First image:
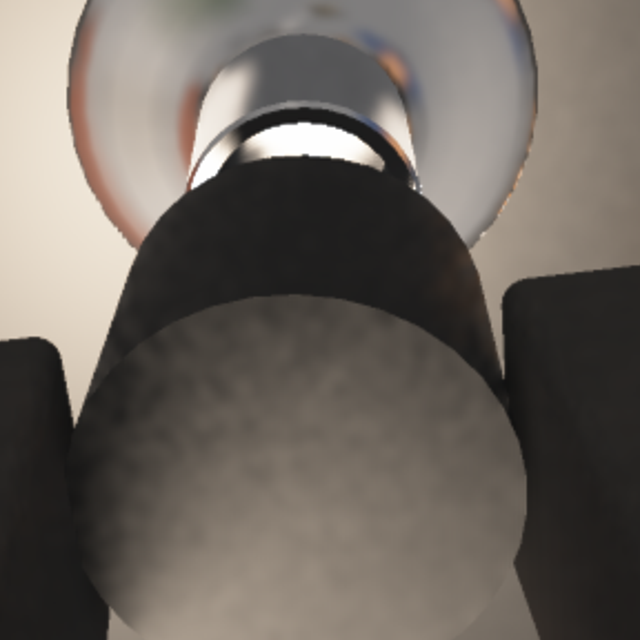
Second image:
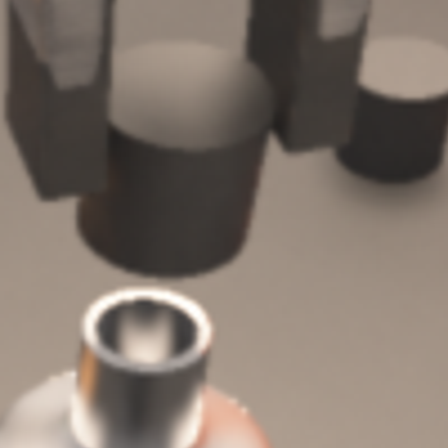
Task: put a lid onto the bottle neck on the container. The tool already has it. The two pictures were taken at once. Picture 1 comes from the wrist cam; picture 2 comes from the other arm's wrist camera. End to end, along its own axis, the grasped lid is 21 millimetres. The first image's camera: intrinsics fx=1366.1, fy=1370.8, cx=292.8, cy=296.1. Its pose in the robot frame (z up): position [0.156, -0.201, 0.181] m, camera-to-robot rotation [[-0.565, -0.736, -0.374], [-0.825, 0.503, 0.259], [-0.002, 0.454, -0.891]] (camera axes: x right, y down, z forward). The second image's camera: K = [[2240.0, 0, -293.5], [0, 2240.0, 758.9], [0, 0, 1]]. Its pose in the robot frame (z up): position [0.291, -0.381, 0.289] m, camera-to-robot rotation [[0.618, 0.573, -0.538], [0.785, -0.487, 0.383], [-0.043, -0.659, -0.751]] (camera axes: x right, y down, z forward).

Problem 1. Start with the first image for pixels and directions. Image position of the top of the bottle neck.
(303, 217)
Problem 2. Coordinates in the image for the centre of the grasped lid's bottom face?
(303, 326)
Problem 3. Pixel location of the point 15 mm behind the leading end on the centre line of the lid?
(297, 443)
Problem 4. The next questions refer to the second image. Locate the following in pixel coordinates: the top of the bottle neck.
(147, 328)
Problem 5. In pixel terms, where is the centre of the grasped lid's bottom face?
(161, 225)
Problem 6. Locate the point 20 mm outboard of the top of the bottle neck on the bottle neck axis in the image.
(162, 211)
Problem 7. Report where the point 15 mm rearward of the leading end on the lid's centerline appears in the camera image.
(177, 134)
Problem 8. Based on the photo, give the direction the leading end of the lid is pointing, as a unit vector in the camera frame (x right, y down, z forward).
[0.01, 0.63, 0.78]
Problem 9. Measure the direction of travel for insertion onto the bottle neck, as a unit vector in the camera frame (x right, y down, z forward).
[0.04, 0.66, 0.75]
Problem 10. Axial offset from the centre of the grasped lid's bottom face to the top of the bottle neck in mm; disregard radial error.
18 mm
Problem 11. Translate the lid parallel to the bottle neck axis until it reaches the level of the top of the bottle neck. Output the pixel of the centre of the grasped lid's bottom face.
(147, 328)
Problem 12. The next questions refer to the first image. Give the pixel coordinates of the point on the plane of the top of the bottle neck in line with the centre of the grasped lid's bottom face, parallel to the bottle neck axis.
(302, 216)
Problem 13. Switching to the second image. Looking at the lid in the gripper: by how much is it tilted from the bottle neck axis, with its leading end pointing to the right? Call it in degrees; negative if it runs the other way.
-2
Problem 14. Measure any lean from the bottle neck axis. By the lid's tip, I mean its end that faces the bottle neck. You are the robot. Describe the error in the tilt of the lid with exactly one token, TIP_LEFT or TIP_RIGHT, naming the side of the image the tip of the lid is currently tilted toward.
TIP_LEFT
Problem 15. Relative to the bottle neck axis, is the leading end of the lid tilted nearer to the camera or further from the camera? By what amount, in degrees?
2° further
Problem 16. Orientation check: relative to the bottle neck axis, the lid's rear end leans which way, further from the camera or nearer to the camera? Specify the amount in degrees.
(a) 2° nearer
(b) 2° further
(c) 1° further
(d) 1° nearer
a
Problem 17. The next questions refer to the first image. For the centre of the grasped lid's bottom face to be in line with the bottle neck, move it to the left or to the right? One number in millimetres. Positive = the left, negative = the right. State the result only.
0
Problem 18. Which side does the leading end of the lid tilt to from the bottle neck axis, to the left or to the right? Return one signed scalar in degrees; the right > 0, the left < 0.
+1
